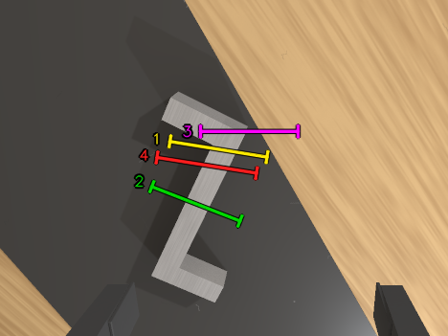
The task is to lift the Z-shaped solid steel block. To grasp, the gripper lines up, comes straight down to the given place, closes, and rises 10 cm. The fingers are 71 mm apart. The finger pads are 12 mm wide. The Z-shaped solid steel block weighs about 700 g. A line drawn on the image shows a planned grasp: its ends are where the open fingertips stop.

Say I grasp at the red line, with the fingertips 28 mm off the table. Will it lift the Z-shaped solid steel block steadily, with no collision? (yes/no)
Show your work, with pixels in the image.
Open fingertips: [157, 157] and [256, 173]
Way in: clear.
Between the pads: nothing. They close 4 mm short of it.
Answer: no
